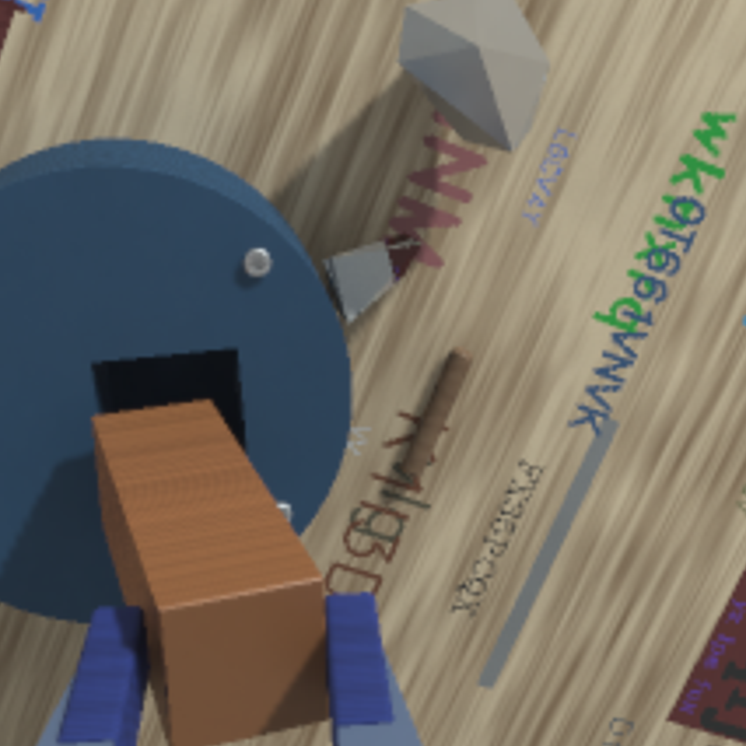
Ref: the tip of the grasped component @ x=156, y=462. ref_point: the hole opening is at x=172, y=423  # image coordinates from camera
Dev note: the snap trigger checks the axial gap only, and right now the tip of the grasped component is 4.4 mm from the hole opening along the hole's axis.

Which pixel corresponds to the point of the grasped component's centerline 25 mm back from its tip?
x=177, y=509
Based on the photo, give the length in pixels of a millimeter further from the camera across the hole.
4.3
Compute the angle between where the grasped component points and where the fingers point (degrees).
15
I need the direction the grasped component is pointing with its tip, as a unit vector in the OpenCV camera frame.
[-0.31, -0.26, 0.92]
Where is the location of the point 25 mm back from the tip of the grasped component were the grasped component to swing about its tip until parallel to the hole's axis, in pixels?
x=154, y=512
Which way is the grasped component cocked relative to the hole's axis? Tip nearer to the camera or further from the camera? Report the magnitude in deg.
1° further
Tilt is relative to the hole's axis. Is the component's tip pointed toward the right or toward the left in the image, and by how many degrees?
Toward the left, 10°
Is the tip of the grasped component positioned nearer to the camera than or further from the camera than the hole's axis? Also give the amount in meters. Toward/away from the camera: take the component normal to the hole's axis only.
0.007 m further
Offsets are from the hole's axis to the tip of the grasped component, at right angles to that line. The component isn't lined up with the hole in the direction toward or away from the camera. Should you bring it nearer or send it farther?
Nearer
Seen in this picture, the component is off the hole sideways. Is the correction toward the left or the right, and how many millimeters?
Toward the right, 3 mm
